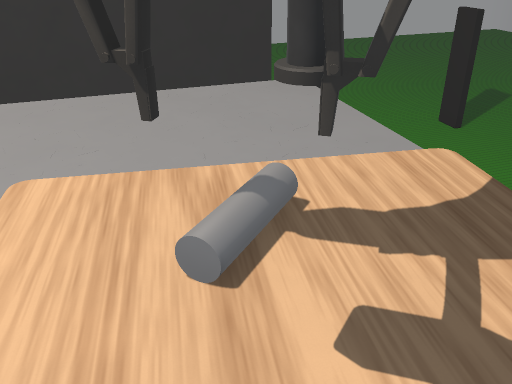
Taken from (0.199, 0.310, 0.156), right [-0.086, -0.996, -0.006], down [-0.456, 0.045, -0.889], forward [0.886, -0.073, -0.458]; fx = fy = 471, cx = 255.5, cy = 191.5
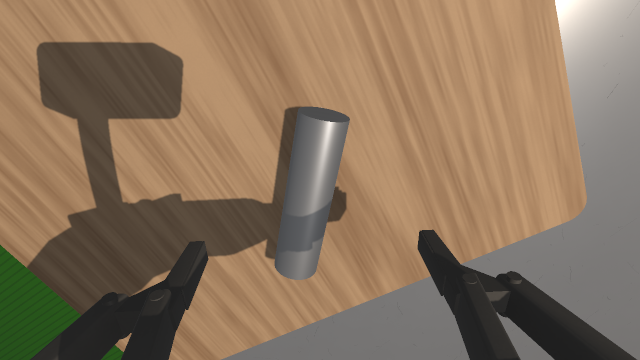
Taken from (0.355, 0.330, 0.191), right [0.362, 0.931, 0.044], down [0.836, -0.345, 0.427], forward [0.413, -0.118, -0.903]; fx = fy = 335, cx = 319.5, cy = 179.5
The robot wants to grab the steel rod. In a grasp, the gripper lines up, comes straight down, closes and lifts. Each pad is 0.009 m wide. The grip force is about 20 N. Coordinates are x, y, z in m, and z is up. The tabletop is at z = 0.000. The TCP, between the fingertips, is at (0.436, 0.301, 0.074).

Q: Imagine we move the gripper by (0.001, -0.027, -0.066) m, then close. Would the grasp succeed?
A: Yes.

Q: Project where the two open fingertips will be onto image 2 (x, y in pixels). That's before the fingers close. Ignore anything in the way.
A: (196, 198) and (344, 191)

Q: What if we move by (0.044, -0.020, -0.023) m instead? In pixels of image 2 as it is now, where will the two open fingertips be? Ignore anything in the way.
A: (226, 296) and (390, 287)

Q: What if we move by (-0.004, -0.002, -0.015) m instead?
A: (206, 224) and (401, 215)
